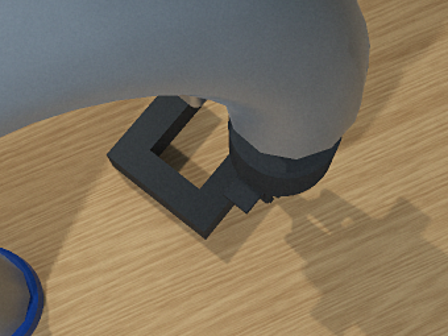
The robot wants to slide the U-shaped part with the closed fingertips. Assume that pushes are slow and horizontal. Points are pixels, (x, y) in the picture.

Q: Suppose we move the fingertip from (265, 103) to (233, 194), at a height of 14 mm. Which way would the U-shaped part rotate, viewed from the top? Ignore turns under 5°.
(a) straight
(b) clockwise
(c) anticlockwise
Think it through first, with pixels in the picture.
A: In the picture, it goes mostly down.
The center of mass is at (186, 163).
The push's line passes right of the center of mass.
Pushing down, right of the center of mass, turns it clockwise.
Answer: b
